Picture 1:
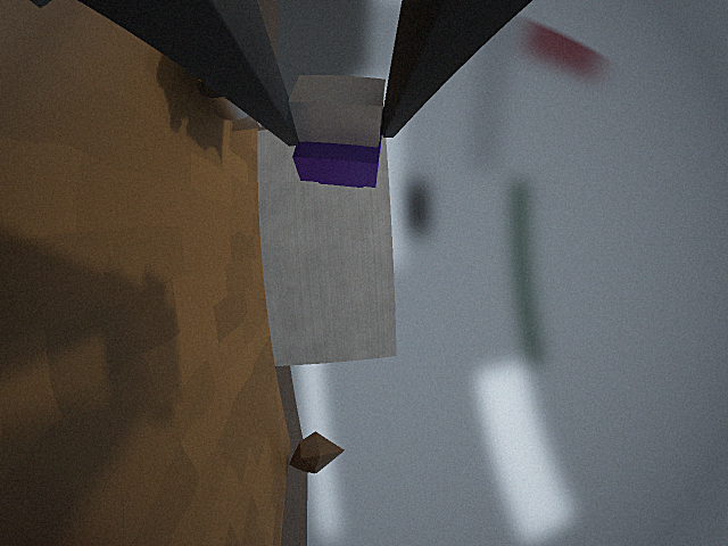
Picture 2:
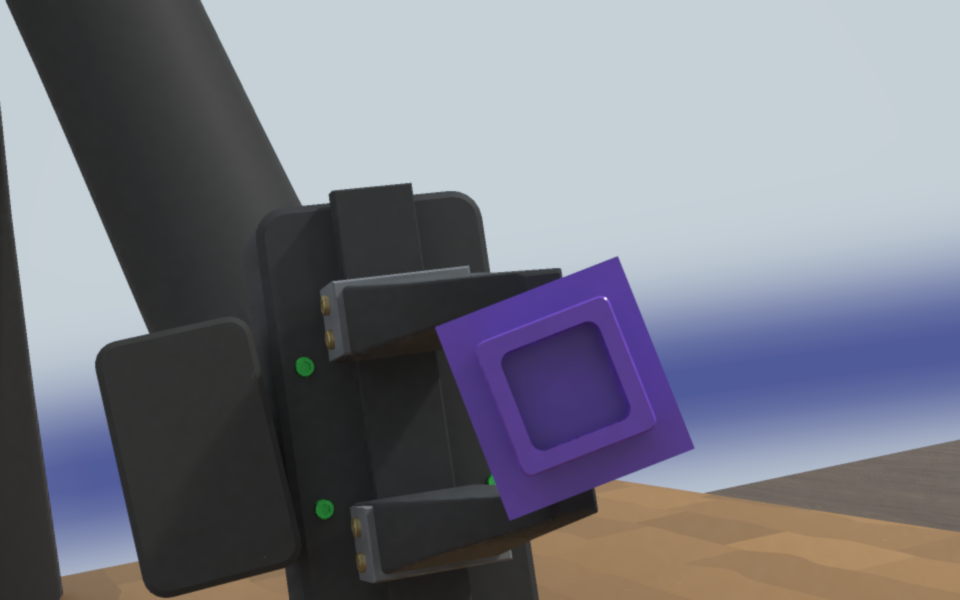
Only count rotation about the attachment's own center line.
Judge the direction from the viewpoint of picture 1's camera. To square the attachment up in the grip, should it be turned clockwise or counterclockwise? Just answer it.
Counterclockwise
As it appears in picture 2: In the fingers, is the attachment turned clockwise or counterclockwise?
Counterclockwise
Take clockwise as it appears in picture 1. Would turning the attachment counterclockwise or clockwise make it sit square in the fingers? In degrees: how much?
Counterclockwise, 13 degrees
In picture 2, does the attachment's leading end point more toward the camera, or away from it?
Toward
